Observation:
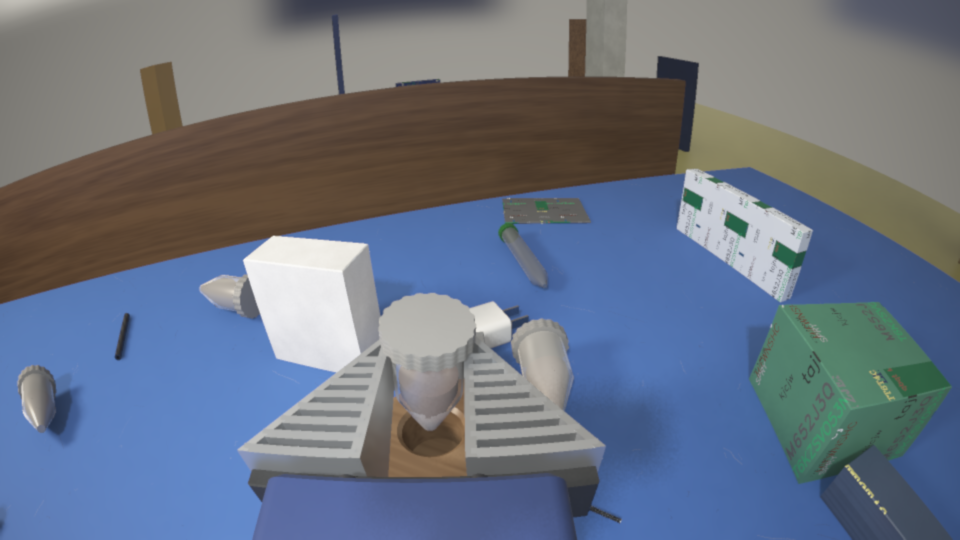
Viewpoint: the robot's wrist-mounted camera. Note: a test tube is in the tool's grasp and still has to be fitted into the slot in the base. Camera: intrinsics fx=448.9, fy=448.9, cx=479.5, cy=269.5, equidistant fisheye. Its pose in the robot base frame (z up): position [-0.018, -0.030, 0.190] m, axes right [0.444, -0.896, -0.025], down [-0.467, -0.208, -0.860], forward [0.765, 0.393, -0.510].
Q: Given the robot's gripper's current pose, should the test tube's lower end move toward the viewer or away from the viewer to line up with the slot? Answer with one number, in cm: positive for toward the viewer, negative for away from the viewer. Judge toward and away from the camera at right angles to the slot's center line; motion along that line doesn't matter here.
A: -0.55
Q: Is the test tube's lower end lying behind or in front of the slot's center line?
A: In front
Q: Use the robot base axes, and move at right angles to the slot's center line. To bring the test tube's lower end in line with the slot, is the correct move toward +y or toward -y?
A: +y
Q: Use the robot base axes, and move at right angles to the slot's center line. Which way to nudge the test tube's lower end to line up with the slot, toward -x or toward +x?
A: +x
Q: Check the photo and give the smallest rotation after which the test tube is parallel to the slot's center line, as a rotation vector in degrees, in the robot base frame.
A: [-6, 1, 0]
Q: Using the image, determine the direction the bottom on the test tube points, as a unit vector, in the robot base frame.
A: [0.01, 0.10, -0.99]
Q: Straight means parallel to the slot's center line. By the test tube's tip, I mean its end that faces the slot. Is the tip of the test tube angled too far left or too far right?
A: Too far left
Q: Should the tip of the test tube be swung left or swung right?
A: It should be swung right.
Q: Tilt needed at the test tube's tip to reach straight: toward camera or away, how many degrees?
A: Toward, 4°
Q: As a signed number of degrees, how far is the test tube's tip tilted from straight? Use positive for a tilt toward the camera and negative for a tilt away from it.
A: -4°
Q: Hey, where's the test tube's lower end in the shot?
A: (430, 424)
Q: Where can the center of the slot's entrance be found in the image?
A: (432, 428)
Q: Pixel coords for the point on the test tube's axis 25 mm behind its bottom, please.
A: (428, 387)
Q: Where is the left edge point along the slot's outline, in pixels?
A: (401, 432)
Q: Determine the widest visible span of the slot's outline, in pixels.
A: 63
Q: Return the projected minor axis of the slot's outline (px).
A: 48
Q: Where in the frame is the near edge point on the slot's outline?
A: (436, 453)
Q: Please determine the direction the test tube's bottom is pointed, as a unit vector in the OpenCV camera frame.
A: [-0.06, 0.83, 0.56]
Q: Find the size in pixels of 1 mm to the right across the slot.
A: 2.2
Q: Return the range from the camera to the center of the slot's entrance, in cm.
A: 21.0 cm
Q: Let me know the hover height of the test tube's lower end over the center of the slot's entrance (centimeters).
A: 0.96
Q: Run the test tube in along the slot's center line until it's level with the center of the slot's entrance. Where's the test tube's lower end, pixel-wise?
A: (432, 437)
